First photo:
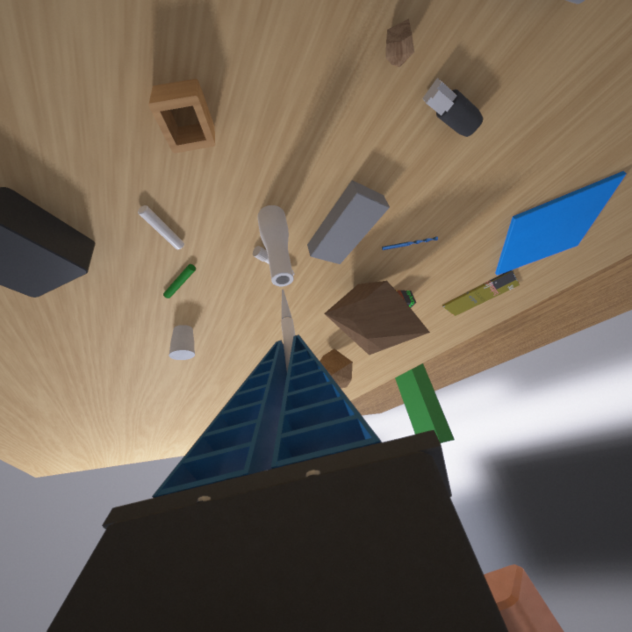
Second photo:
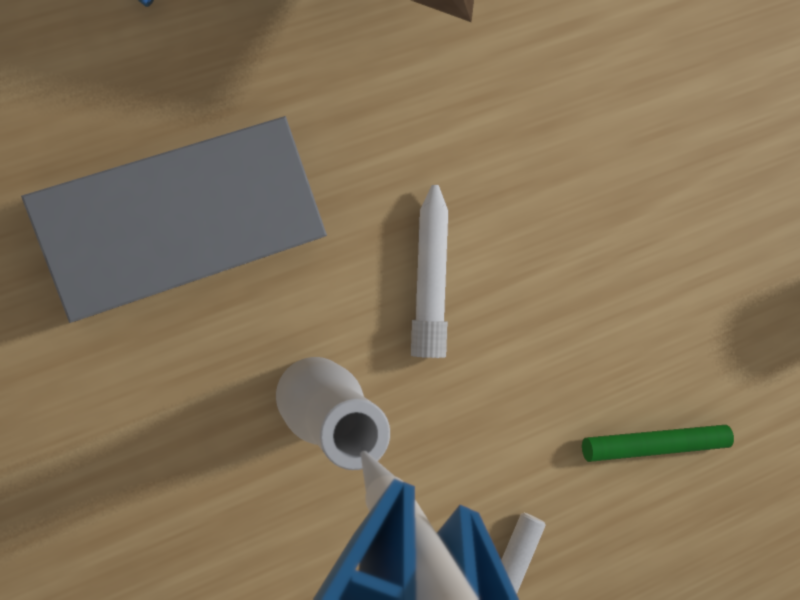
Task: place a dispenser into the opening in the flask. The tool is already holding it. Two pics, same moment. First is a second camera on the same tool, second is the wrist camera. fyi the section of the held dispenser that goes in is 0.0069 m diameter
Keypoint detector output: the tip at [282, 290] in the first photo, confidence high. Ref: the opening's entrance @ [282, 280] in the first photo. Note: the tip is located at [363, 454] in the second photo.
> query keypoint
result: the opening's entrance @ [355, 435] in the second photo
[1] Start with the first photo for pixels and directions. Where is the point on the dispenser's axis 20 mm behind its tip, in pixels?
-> [285, 313]
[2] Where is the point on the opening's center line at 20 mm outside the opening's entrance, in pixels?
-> [287, 303]
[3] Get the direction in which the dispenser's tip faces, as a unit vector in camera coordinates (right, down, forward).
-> [-0.17, -0.80, 0.57]
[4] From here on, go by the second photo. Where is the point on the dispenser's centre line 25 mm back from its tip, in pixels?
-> [386, 495]
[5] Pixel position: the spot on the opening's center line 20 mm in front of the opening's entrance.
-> [375, 453]
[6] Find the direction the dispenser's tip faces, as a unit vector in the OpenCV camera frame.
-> [-0.19, -0.11, 0.98]
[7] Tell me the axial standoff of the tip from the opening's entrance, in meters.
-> 0.0097
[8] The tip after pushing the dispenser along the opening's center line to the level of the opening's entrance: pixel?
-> [355, 445]
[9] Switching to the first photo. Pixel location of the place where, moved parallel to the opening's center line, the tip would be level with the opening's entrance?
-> [280, 278]
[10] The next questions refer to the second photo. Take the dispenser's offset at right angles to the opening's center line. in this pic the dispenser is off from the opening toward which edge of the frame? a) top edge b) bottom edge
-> b
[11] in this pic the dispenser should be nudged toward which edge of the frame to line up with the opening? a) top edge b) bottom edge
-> a
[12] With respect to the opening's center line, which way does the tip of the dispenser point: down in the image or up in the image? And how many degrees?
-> 5.0° up
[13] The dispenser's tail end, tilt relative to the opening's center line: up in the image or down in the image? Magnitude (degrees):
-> 5.0° down
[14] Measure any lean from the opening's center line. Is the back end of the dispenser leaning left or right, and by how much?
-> Left, 2.2°
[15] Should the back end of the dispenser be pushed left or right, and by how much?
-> Right, 2.2°
